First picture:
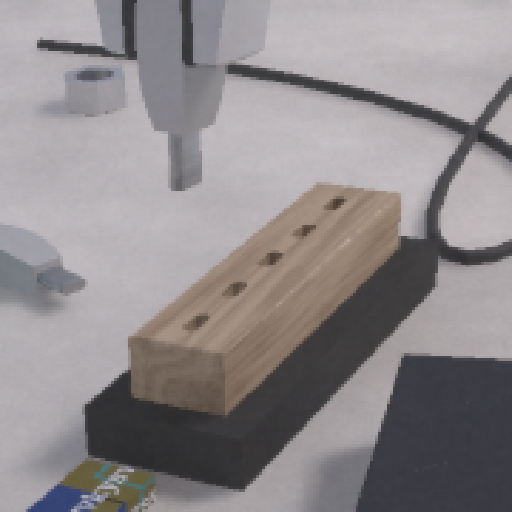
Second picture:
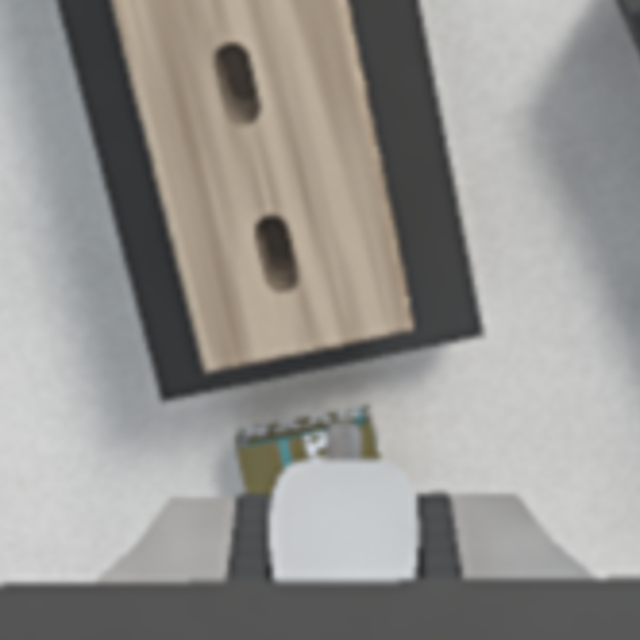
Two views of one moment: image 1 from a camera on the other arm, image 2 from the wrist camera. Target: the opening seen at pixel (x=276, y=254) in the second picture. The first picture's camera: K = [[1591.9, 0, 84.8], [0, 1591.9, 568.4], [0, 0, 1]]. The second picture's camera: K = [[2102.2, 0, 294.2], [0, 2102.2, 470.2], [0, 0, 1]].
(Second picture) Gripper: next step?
Twist the held component 11° counterclockwise, as seen from its tail end. Shift the held component 5 mm left and 7 mm closer to the camera. Then push it straight in.
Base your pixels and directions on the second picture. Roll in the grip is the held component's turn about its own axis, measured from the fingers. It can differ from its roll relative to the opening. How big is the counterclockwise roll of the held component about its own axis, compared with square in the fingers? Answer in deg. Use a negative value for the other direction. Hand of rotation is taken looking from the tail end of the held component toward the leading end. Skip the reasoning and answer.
0
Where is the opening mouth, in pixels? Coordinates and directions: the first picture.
(196,322)
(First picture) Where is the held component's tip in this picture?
(185,185)
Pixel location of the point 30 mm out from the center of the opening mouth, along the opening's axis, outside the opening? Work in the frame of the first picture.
(189,149)
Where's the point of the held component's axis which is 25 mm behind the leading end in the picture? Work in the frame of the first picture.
(180,18)
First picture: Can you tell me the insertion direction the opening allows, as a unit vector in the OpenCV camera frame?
[0.07, 0.83, 0.55]
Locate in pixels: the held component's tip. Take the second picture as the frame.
(343,462)
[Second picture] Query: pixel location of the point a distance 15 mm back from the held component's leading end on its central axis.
(343,544)
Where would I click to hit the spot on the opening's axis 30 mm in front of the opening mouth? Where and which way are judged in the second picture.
(272,384)
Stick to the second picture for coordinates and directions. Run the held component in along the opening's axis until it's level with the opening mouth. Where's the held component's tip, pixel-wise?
(336,334)
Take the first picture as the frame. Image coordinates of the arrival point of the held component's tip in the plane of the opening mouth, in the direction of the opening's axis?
(192,345)
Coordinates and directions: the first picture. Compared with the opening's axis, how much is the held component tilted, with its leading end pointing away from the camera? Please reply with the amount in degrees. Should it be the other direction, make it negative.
-2
